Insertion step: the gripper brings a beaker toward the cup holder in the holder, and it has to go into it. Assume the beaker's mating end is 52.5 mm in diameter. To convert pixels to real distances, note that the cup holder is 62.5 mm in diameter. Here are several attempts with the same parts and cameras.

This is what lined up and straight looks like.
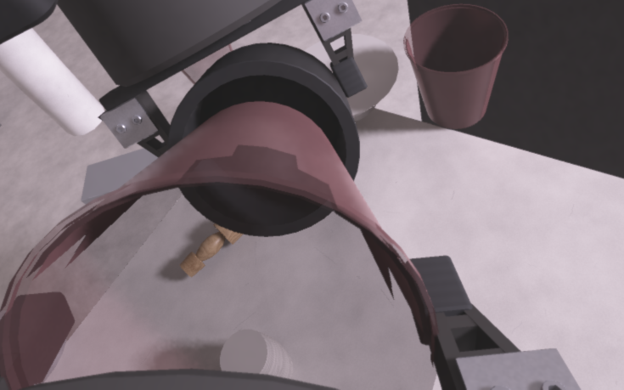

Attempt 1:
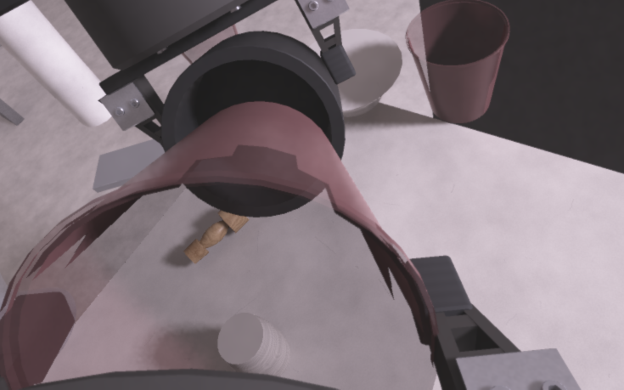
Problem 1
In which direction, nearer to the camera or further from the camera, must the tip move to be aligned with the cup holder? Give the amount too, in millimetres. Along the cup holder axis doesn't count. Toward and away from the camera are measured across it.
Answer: 1.5 mm nearer

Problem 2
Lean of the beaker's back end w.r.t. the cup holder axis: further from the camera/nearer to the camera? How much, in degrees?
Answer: 0.8 degrees nearer

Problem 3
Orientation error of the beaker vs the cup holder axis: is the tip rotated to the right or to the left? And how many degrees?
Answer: 2.1 degrees left
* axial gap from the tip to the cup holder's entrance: 25.6 mm

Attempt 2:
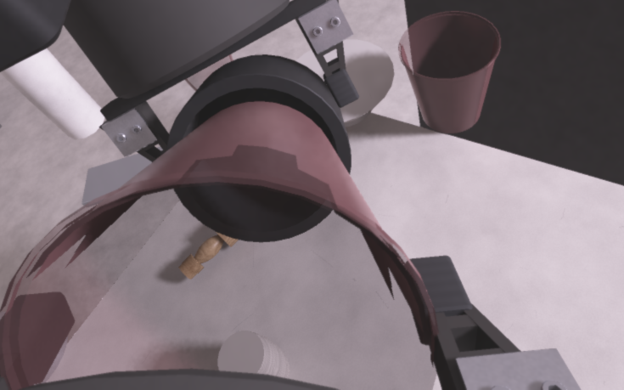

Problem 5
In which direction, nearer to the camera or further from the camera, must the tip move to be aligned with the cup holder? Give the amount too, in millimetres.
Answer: 6.5 mm further

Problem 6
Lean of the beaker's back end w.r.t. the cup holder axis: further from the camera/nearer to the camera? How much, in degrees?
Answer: 0.0 degrees

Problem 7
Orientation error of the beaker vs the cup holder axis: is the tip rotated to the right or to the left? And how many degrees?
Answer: 0.0 degrees
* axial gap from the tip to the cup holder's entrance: 21.8 mm

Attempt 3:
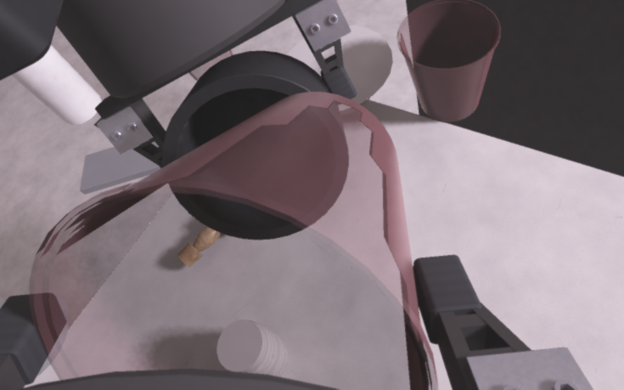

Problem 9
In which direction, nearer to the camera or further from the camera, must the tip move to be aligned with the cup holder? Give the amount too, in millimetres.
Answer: 12.4 mm further

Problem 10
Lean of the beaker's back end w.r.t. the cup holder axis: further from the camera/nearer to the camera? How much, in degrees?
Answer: 2.2 degrees further

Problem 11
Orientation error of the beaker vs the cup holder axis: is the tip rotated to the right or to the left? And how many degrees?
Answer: 15.6 degrees right
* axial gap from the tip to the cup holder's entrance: 23.0 mm

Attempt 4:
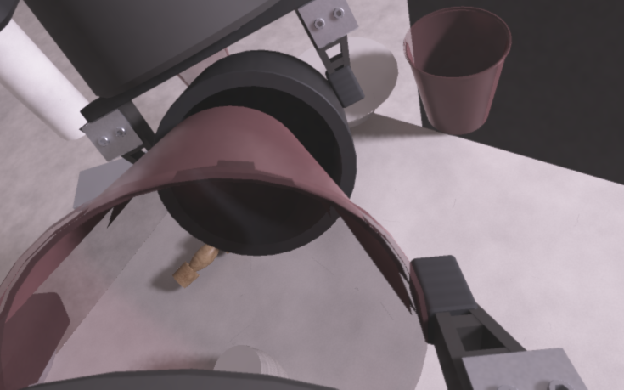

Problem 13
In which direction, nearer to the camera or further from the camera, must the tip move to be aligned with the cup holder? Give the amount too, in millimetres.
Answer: 2.6 mm nearer

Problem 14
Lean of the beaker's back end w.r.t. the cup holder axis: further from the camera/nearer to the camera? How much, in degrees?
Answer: 3.0 degrees nearer

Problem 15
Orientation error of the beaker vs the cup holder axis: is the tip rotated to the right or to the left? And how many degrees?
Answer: 6.1 degrees left
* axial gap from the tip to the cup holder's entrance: 5.2 mm

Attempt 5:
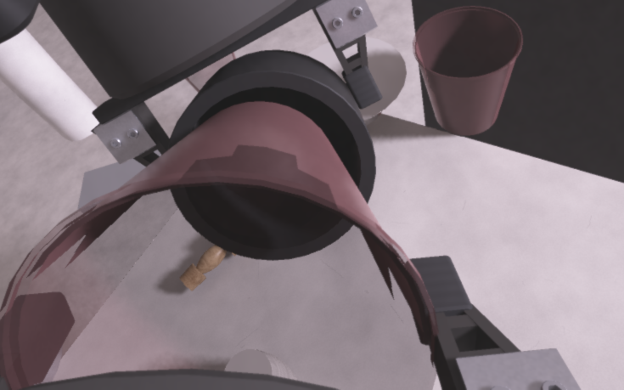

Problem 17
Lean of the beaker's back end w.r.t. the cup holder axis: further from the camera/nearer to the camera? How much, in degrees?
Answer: 0.0 degrees

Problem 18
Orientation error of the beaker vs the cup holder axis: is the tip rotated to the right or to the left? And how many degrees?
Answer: 0.0 degrees
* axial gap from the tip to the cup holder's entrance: 0.7 mm

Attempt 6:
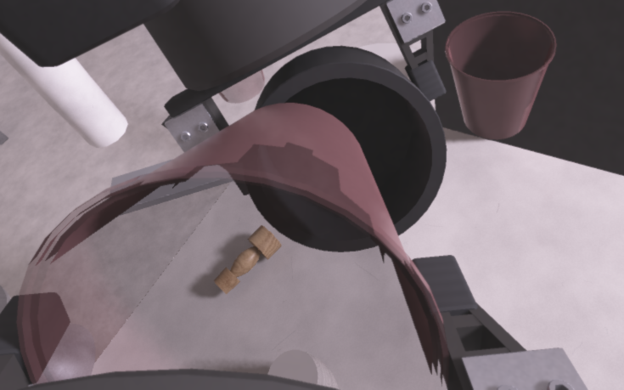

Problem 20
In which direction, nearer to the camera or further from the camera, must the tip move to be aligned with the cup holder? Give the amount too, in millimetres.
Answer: 0.8 mm nearer

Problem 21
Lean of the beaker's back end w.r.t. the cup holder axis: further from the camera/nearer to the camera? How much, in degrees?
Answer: 0.4 degrees further

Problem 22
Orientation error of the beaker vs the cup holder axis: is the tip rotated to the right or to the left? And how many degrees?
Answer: 6.8 degrees right
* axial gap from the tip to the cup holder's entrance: 3.3 mm

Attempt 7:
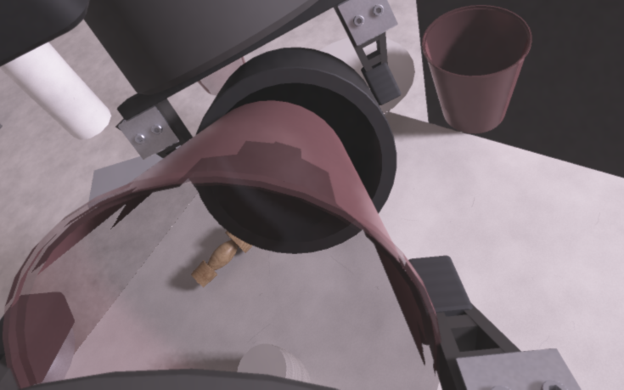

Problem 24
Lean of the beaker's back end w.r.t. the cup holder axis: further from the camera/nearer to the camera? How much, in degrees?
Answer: 0.4 degrees further

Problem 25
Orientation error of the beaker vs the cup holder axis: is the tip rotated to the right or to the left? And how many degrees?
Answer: 2.8 degrees right
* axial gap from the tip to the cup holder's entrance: 3.9 mm
